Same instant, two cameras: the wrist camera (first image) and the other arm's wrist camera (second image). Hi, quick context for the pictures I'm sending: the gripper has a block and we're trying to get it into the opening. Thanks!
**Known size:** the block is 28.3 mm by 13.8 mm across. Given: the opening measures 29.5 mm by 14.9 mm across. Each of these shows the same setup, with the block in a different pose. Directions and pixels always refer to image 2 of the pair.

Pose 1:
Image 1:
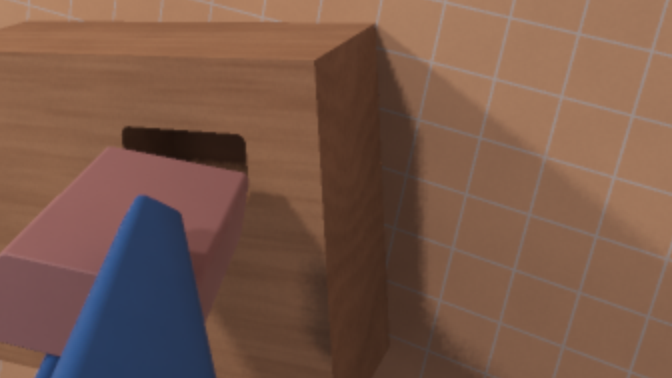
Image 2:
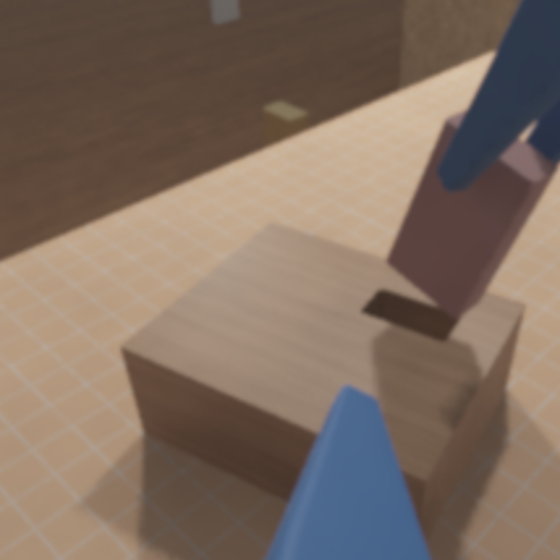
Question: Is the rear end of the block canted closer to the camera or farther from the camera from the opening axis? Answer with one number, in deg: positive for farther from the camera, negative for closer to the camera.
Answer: -5

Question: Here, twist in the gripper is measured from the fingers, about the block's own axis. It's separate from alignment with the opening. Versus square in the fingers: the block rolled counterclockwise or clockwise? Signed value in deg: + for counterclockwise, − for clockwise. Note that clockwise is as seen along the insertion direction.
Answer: 21

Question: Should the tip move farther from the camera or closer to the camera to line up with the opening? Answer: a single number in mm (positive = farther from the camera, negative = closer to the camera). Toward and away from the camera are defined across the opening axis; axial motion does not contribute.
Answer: 2.3
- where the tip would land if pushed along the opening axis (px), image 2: (427, 320)

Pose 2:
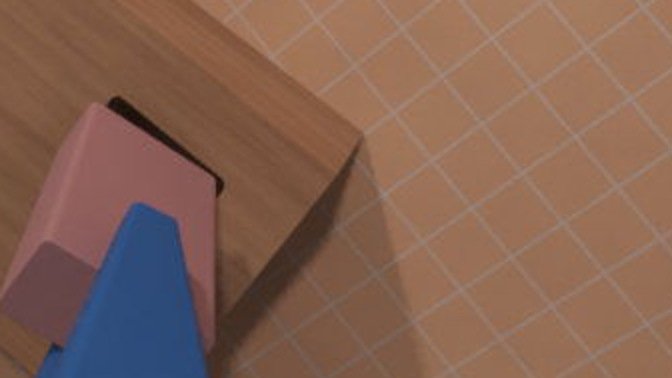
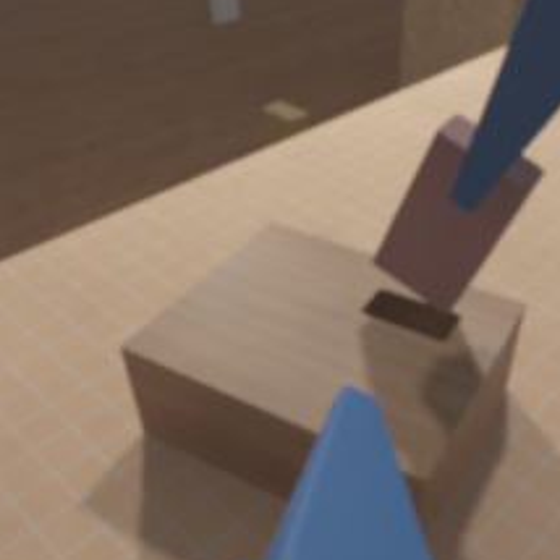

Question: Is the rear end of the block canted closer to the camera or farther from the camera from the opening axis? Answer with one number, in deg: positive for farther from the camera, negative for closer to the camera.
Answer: -7

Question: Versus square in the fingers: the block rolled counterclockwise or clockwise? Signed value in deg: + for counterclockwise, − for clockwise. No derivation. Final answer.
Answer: -7

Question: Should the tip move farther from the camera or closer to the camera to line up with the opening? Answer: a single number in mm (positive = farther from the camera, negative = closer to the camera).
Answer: -3.0
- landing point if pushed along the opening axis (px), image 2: (415, 308)

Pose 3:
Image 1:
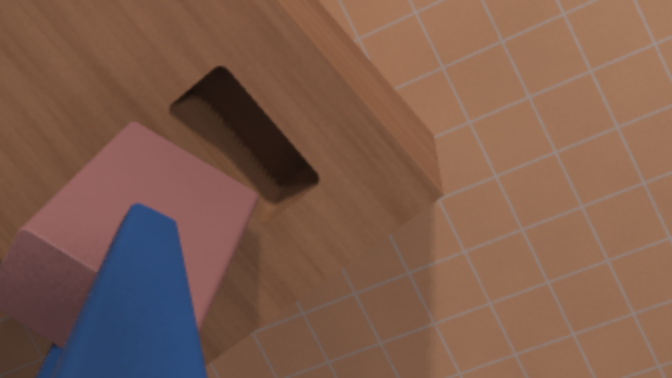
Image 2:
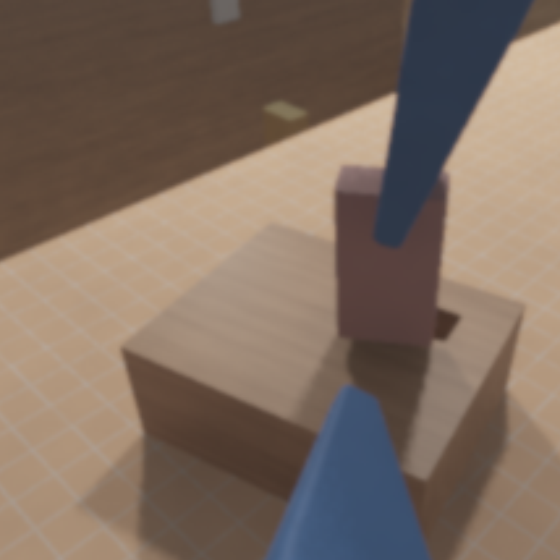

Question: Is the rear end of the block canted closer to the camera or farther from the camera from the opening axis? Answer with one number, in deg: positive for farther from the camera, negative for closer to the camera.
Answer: -2

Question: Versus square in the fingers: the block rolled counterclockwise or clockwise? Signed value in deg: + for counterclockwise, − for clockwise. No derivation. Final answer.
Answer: 1

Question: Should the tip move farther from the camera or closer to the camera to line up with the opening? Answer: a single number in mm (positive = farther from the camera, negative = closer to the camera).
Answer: 11.8
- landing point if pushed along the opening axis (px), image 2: (386, 336)

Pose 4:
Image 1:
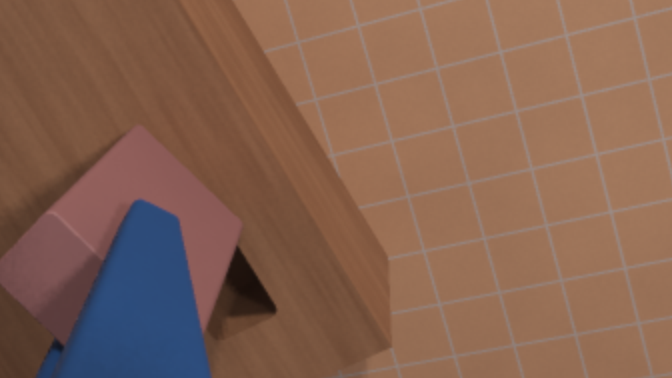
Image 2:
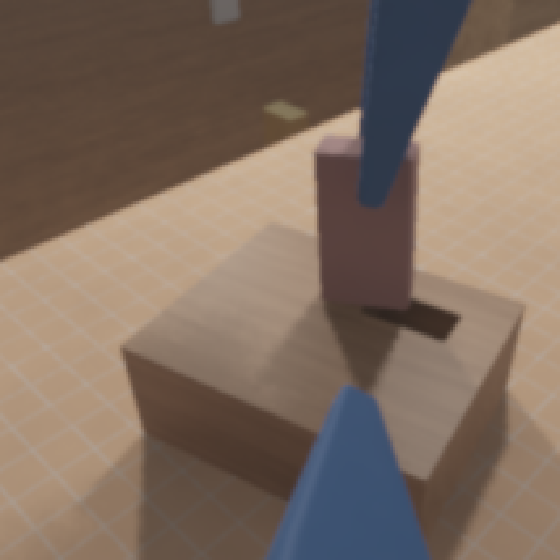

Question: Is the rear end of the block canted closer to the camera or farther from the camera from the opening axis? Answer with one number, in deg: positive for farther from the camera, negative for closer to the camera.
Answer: 4

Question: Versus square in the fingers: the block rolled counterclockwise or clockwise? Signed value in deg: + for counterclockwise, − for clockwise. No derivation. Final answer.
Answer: -13

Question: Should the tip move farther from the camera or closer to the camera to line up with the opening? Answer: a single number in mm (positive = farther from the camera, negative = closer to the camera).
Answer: -7.5
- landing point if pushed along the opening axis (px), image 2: (367, 296)

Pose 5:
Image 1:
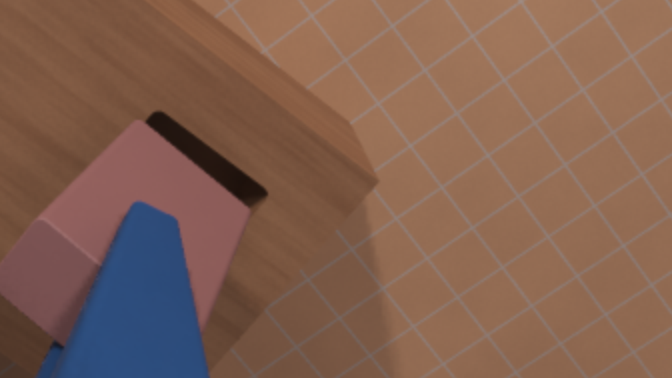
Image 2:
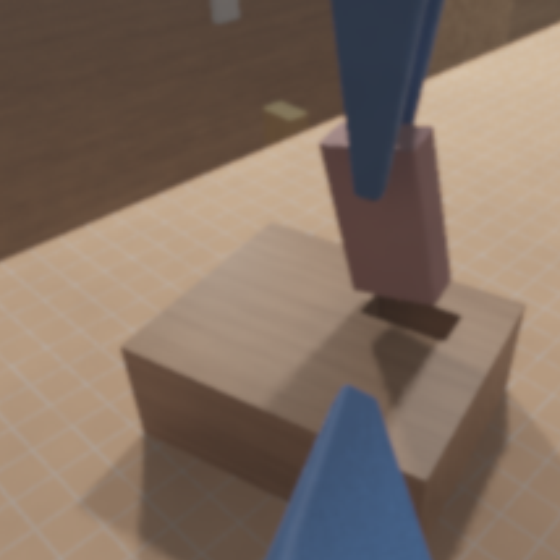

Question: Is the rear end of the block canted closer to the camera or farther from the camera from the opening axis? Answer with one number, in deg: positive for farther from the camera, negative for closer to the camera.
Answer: -1

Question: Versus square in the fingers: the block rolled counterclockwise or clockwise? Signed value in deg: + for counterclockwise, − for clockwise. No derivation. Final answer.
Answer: -9

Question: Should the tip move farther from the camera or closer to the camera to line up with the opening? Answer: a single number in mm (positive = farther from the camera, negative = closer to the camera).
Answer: -0.8
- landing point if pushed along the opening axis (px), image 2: (399, 311)
